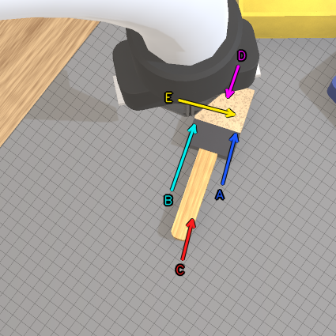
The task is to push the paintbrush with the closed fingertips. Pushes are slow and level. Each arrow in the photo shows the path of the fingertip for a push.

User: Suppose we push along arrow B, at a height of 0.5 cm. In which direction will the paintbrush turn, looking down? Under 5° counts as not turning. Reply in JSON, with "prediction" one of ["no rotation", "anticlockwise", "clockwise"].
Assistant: {"prediction": "clockwise"}
